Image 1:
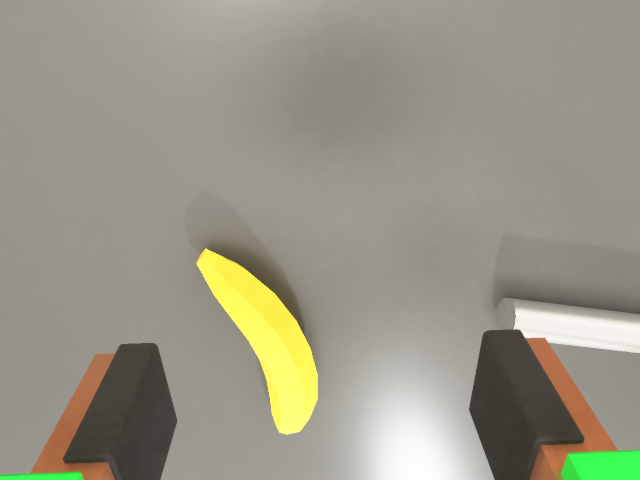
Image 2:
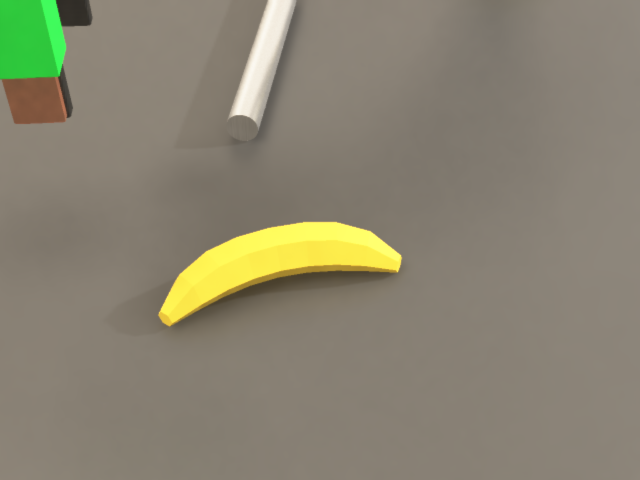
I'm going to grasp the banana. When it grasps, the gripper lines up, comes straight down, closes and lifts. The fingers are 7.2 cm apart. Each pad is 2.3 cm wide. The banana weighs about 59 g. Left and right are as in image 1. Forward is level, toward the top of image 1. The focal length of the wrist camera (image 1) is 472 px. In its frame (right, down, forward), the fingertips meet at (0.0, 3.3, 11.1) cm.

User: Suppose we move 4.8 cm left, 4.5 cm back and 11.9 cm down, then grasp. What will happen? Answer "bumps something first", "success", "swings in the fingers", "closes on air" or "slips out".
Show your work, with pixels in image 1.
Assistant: Open fingertips: (147, 267) and (291, 262)
Their height above the table: 1.2 cm
Way in: clear.
The fingers overlap it by 0.9 cm from their tips.
They meet a corner or a slope.
That's too steep for friction to hold.
Answer: slips out

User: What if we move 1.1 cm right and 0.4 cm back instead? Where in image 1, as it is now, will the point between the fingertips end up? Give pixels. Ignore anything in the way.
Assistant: (366, 389)

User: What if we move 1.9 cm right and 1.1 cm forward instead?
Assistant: (408, 342)

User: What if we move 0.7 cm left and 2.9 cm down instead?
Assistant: (294, 302)

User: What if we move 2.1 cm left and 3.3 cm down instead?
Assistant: (248, 294)
